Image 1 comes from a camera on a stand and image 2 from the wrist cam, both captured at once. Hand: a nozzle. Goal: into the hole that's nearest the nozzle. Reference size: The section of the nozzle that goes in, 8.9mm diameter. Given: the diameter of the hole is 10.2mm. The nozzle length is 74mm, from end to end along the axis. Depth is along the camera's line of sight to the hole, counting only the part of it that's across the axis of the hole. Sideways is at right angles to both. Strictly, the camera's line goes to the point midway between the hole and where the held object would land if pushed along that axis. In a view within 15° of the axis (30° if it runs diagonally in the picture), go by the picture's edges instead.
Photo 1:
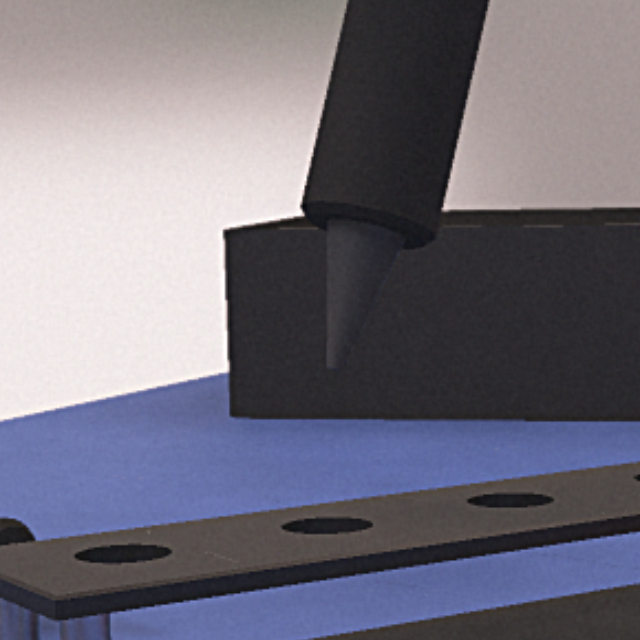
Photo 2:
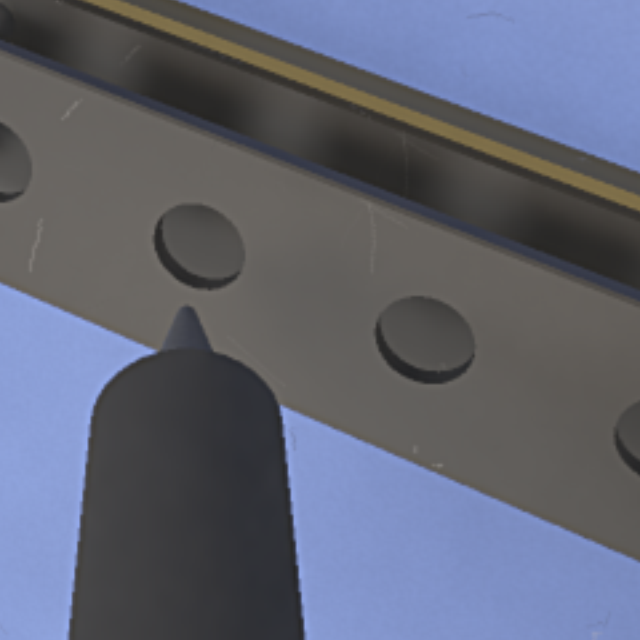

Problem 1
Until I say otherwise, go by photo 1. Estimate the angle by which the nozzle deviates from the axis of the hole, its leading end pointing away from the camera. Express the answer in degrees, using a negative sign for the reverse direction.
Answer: -14
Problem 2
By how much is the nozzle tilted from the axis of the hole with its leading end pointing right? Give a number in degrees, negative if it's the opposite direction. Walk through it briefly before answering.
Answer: Leading end at (334, 369)
30 mm back along its center line: (393, 112)
If it were straight, that would be at (327, 96)
The difference has a component of 66.8 px right
At about 8.99 px/mm, that's 66.8 / 8.99 = 7.4 mm
Its back end leans asin(7.4 / 30) = 14° that way, so its leading end points left
Answer: -14
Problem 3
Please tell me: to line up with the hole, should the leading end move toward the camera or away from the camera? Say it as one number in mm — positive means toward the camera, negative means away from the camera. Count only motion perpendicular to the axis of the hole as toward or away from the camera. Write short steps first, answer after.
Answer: Photo 1: leading end at (334, 369), hole at (327, 525)
Photo 2: leading end at (186, 313), hole at (198, 247)
Let g be the gap along the axis, d the offset away from photo 1's camera, and s the offset to the right in photo 1
s ≈ 1.3 mm
In photo 1 it looks 17.4 mm out along the axis: 0.98 g + 0.18 d = 17.4
In photo 2 it looks 5.6 mm out along the axis: 0.58 g - 0.79 d + 0.21 s = 5.6
Solving: g = 16.7 mm, d = 5.5 mm
Answer: 5.5
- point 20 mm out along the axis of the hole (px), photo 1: (322, 345)
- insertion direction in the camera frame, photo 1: [0.02, 0.99, 0.16]
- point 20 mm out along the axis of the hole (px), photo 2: (125, 349)
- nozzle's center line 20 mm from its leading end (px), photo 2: (186, 453)
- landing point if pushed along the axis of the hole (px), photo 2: (242, 230)
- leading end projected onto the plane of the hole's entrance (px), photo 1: (339, 516)
